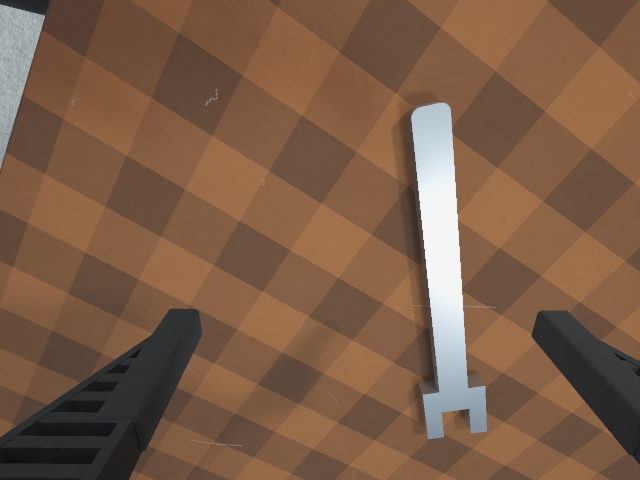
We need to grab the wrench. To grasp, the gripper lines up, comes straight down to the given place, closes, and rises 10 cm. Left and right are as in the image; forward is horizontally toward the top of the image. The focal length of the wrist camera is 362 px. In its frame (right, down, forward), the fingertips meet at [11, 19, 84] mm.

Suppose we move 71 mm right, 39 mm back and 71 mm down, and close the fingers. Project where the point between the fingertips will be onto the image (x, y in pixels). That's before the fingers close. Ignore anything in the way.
[502, 301]

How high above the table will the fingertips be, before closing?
4 mm

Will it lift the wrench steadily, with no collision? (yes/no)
yes
